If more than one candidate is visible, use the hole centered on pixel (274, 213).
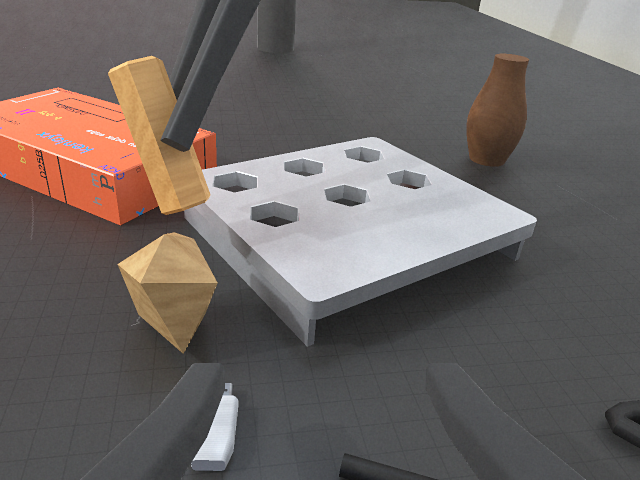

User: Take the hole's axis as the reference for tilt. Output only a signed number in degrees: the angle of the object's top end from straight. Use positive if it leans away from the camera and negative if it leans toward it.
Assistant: 20
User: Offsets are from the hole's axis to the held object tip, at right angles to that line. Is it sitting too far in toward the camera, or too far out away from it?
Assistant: Too far in toward the camera
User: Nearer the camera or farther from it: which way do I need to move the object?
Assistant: Farther from it.
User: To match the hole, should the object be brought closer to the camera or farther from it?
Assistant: Farther
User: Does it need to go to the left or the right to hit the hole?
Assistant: right
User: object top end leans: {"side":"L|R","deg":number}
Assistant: {"side":"L","deg":18}
